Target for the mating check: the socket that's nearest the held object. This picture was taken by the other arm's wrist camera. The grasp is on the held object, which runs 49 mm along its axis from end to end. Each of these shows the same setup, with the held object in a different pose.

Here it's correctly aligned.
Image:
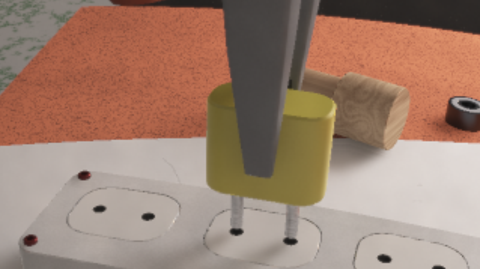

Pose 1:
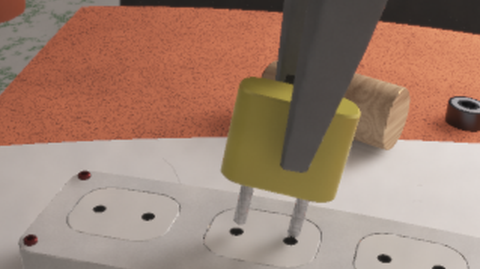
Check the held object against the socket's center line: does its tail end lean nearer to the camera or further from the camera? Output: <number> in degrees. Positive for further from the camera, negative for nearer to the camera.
7

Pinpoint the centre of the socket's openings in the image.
(263, 236)

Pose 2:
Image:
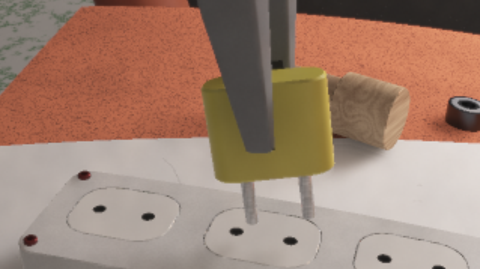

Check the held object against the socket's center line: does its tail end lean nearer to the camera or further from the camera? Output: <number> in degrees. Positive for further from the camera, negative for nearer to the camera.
10

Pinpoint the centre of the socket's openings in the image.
(263, 236)
